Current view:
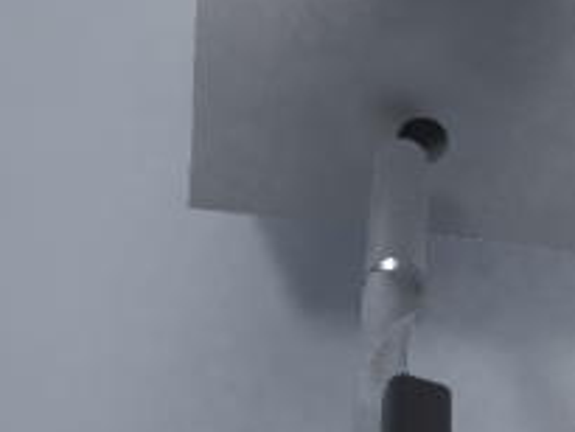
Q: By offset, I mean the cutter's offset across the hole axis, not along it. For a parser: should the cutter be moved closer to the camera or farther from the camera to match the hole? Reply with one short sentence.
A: It should be moved farther from the camera.

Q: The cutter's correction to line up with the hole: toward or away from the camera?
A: Away

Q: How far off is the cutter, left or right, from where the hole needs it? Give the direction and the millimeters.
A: 3.9 mm left

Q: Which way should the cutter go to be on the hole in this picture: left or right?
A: right
